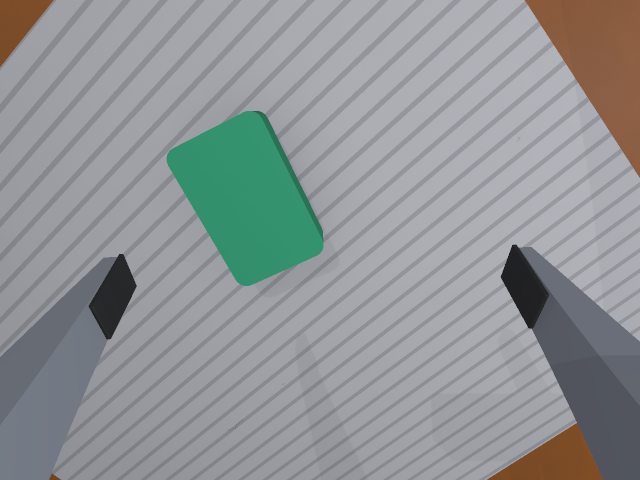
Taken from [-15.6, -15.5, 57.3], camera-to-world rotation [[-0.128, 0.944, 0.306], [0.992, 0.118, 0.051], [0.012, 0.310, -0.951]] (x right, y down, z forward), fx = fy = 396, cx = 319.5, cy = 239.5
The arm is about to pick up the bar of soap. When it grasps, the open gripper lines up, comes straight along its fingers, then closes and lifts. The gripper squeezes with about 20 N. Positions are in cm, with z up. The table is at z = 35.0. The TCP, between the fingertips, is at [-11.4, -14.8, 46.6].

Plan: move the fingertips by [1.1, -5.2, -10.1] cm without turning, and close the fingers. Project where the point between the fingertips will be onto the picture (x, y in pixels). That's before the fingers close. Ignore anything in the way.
[217, 202]

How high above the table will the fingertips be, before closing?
1.5 cm

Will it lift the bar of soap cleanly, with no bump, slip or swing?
Yes

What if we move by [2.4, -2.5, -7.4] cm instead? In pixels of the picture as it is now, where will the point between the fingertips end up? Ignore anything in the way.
[259, 249]

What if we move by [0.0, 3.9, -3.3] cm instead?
[421, 244]
